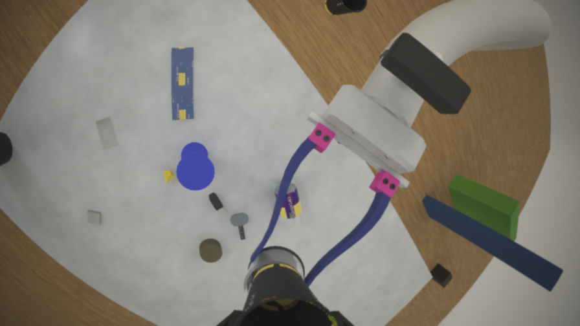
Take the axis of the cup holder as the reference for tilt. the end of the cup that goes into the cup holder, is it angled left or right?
left
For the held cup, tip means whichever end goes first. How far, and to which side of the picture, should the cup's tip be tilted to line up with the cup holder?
7° to the right
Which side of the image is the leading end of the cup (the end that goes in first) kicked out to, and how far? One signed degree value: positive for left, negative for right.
7°
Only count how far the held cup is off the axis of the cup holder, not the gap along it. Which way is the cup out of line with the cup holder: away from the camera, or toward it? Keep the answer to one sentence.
It is out of line toward the camera.
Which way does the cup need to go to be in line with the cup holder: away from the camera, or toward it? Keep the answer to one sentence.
It needs to go away from the camera.
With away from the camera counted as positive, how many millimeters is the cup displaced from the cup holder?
-3.4 mm
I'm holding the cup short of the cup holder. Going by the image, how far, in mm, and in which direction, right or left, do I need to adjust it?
2.3 mm, left
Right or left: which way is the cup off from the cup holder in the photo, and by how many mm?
Right, 2.3 mm
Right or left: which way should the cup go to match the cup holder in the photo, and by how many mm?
Left, 2.3 mm
